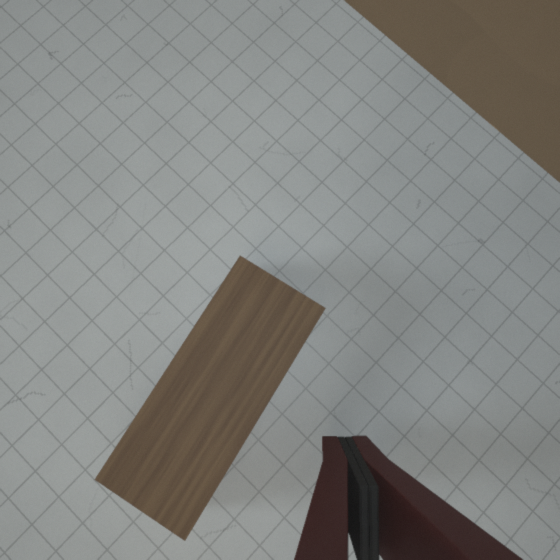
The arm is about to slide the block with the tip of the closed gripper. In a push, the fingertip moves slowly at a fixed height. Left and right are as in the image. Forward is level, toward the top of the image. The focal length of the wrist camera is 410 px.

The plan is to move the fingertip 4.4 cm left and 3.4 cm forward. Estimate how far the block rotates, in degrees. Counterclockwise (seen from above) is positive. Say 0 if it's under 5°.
31

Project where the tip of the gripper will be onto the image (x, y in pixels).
[213, 364]

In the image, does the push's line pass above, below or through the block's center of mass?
Above it
